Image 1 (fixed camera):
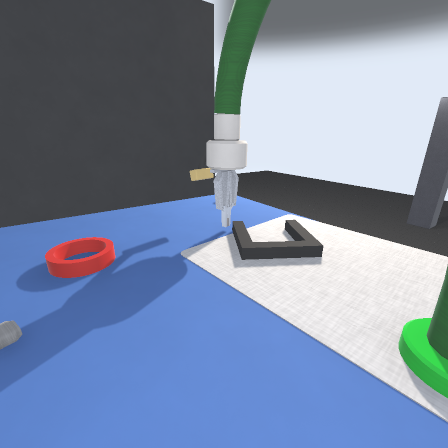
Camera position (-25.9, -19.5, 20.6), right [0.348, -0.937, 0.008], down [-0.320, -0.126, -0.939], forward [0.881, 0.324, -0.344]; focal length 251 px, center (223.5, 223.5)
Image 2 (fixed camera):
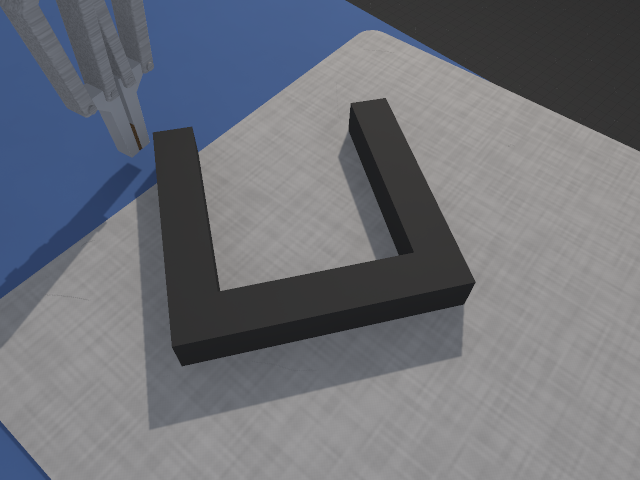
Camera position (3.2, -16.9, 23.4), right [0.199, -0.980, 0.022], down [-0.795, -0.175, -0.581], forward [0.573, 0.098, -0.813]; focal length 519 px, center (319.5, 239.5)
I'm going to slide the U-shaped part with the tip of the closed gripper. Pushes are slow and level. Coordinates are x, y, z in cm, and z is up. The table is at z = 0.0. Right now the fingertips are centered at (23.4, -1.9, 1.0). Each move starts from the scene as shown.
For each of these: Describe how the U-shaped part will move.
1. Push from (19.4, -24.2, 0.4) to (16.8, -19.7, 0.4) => It slides, and turns clockwise by about 10° (seen from above).
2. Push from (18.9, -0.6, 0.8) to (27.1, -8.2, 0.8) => It slides, and turns clockwise by about 30° (seen from above).
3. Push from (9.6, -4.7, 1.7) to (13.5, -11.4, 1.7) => It slides, and turns counterclockwise by about 10° (seen from above).
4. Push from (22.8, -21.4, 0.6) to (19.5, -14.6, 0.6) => It slides along with almost no turn.
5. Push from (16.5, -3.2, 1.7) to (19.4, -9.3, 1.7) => It slides, and turns clockwise by about 10° (seen from above).
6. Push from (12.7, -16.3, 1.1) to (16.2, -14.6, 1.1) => It slides along with almost no turn.
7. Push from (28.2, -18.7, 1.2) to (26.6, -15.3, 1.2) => It slides, and turns counterclockwise by about 10° (seen from above).
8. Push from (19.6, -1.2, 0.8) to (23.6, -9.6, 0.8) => It slides, and turns clockwise by about 25° (seen from above).
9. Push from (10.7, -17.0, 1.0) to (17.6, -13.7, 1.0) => It slides along with almost no turn.
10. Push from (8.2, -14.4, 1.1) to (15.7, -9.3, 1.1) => It slides, and turns clockwise by about 25° (seen from above).
